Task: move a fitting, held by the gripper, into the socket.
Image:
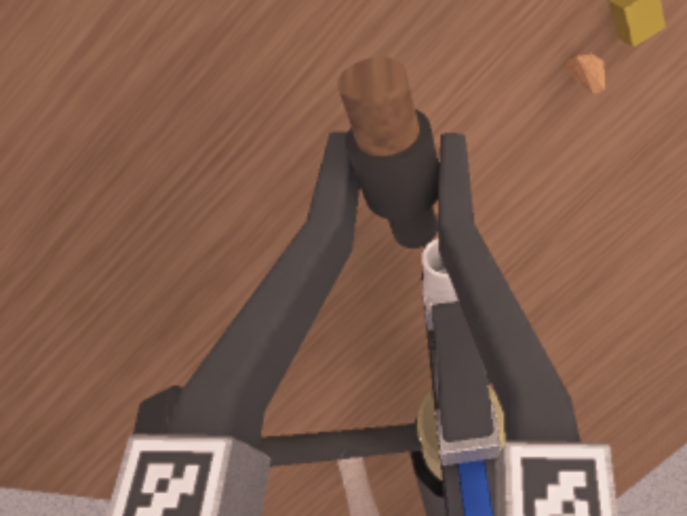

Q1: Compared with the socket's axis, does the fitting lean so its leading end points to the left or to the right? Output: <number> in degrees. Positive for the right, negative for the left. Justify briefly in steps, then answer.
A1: Leading end at (416, 231)
30 mm back along its center line: (391, 147)
If it were straight, that would be at (404, 148)
The difference has a component of 12.4 px to the left
At about 4.47 px/mm, that's 12.4 / 4.47 = 2.8 mm
Its back end leans asin(2.8 / 30) = 5° that way, so its leading end points to the right
Answer: 5

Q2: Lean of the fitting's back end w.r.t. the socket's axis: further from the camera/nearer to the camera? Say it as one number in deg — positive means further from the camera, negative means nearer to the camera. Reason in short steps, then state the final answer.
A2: Leading end at (416, 231)
30 mm back along its center line: (391, 147)
If it were straight, that would be at (404, 148)
The difference has a component of 2.2 px further from the camera
At about 3.04 px/mm, that's 2.2 / 3.04 = 0.7 mm
Its back end leans asin(0.7 / 30) = 1° that way, so its leading end points nearer to the camera
Answer: 1

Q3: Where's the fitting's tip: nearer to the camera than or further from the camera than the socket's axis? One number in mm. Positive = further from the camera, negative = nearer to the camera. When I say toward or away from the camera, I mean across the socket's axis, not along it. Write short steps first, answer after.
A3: Leading end at (416, 231), socket at (446, 256)
Gap along the axis ≈ 40.6 mm
Pushed straight in, it lands at (427, 313)
Its miss has a component of 53.8 px nearer to the camera
Scale that way ≈ 2.62 px/mm
Offset = 53.8 / 2.62 = 20.5 mm
Answer: -20.5

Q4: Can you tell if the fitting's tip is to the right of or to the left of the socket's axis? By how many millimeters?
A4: 8.1 mm left
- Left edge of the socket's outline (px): (426, 259)
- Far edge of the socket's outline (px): (444, 240)
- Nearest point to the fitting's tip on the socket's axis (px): (439, 172)
